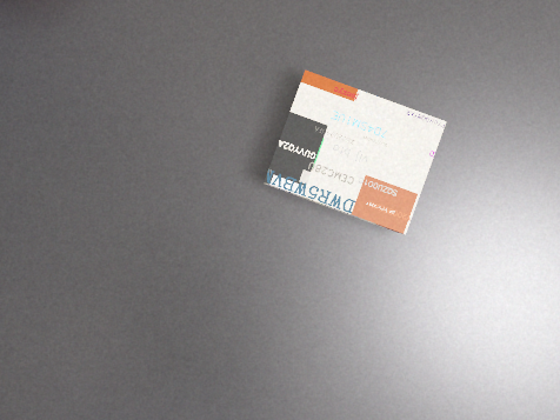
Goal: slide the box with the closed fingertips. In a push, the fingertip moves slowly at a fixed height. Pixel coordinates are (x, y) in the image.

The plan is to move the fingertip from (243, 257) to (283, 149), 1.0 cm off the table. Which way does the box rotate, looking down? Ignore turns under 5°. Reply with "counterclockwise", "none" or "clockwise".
clockwise

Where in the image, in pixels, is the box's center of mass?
(352, 153)

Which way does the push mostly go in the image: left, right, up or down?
up
